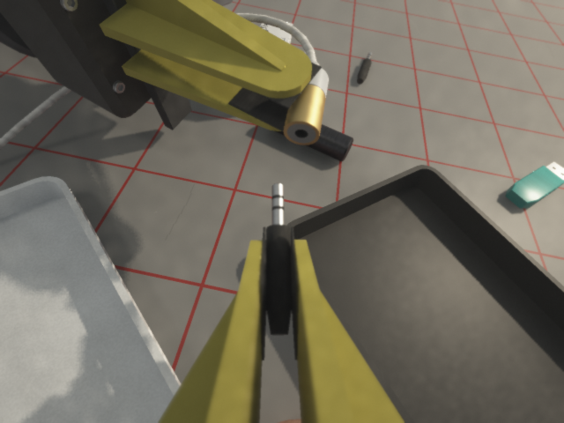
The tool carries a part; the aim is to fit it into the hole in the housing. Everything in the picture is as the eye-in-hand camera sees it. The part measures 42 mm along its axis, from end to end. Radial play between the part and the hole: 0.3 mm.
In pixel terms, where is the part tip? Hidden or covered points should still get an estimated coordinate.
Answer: (277, 184)
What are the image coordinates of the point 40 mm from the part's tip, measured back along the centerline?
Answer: (279, 327)
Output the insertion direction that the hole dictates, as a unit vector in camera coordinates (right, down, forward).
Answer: [0.18, -0.89, 0.42]
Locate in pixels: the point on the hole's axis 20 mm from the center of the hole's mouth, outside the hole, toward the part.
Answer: (290, 189)
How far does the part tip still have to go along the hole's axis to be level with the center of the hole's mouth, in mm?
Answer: 17.6 mm
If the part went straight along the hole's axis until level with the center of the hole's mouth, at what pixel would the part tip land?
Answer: (287, 137)
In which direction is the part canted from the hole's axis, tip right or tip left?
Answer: left
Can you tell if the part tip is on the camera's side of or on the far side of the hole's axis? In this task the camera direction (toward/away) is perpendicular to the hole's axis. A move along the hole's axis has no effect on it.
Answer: far side
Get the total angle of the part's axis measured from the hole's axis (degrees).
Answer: 11°
